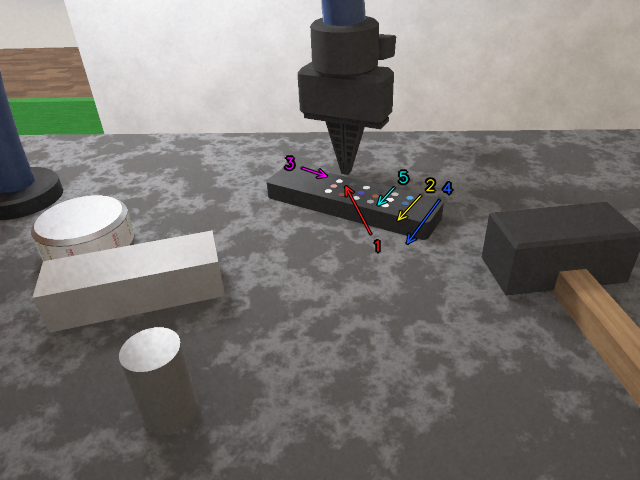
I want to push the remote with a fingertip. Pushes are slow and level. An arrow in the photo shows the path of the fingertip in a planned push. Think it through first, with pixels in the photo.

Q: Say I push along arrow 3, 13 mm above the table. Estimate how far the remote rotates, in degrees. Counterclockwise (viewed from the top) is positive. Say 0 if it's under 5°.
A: Center of mass: (350, 198)
Path: (302, 168) to (326, 176)
Looking along the push, its line passes 19 mm left of the center of mass.
The fingertip meets that side 81° from head-on, so it slides along it, and the force ends up near the center of mass.
Answer: 0
